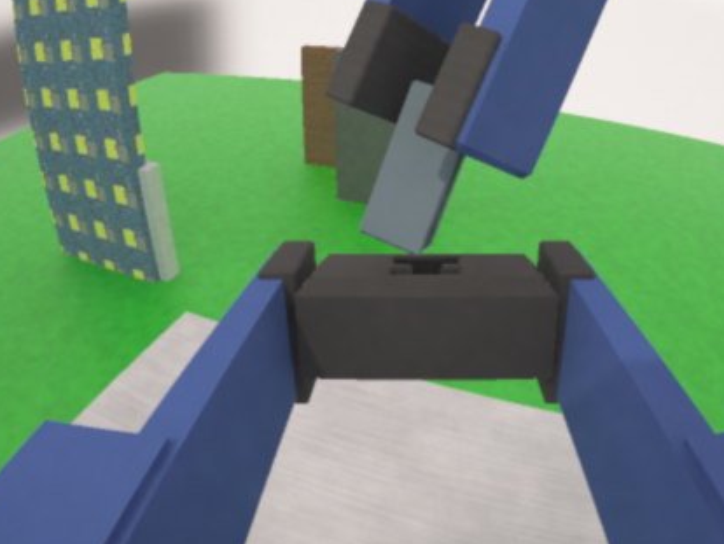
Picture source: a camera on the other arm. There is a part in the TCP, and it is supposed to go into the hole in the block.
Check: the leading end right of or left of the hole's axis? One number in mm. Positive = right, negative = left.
-5.2
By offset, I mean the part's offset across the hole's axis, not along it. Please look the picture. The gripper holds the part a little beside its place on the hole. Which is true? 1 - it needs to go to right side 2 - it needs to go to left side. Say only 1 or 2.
1
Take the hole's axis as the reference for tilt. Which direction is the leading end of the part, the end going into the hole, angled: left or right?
left
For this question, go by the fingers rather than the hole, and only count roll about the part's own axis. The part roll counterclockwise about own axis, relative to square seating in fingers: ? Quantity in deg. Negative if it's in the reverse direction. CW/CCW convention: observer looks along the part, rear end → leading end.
24
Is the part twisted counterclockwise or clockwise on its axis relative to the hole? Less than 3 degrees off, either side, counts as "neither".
Clockwise
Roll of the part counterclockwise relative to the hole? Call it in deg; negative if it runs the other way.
-13
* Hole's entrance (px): (426, 265)
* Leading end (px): (396, 240)
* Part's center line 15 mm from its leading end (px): (427, 156)
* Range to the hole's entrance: 9.6 cm
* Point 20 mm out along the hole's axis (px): (426, 149)
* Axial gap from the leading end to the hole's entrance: 4.8 mm
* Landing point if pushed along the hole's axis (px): (396, 267)
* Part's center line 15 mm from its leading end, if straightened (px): (395, 150)
